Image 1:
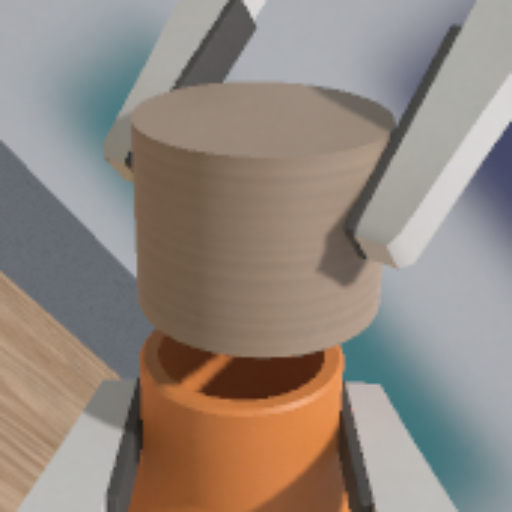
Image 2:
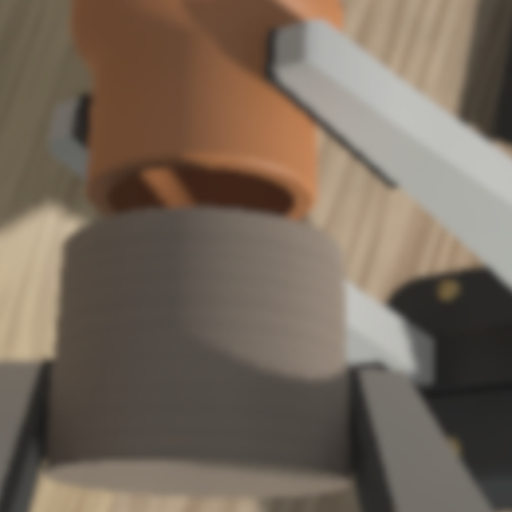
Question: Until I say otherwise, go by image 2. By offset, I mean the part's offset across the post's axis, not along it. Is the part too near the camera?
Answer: Yes
